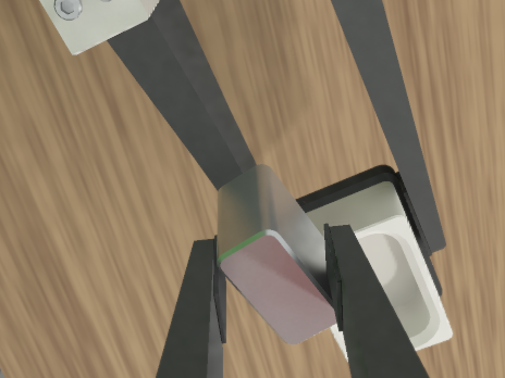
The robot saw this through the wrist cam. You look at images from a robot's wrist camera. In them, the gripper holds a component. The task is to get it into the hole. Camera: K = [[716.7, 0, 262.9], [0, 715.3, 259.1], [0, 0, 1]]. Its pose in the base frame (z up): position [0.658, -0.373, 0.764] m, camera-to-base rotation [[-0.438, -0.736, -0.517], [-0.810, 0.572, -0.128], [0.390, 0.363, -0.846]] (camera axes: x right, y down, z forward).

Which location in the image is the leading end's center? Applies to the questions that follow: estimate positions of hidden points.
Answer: x=273, y=218

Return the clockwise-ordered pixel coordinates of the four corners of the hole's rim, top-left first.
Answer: x=310, y=262, x=393, y=230, x=438, y=333, x=361, y=360

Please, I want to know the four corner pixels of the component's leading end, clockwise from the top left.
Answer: x=217, y=191, x=263, y=162, x=326, y=244, x=281, y=269

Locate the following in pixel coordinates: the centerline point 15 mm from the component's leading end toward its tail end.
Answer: x=277, y=256

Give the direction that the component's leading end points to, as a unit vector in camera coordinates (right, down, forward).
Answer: [-0.05, -0.57, 0.82]

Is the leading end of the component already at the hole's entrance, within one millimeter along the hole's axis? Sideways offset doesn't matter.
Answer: yes

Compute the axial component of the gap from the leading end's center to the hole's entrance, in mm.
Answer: 0.4

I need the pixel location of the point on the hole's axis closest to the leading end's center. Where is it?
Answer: x=376, y=300

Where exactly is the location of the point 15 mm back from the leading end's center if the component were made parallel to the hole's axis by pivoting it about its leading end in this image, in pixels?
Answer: x=275, y=256

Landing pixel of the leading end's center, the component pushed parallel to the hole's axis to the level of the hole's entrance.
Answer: x=273, y=217

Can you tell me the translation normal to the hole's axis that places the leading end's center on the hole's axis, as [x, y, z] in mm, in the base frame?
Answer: [-32.5, -11.4, 5.1]

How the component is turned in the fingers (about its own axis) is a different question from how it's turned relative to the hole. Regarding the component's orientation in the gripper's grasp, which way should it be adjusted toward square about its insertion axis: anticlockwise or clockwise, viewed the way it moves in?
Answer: Clockwise

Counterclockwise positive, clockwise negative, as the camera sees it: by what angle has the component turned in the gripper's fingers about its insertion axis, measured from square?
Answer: 29°

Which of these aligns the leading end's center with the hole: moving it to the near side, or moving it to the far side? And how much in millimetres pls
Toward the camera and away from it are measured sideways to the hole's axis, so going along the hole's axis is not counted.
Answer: 28.2 mm to the far side

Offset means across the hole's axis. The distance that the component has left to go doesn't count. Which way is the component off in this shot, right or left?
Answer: It's off to the left.

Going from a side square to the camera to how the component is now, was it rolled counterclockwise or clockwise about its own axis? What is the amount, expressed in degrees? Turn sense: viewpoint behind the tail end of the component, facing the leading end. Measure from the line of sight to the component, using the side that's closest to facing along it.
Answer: 28° counterclockwise

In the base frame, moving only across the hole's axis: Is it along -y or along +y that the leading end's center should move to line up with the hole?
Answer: -y

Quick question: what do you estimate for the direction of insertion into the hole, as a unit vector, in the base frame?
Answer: [0.00, -0.41, -0.91]

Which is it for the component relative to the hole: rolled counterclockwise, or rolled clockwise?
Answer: counterclockwise

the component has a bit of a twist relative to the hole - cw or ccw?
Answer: ccw

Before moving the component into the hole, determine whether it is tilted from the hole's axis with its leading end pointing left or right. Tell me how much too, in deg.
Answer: 1° left
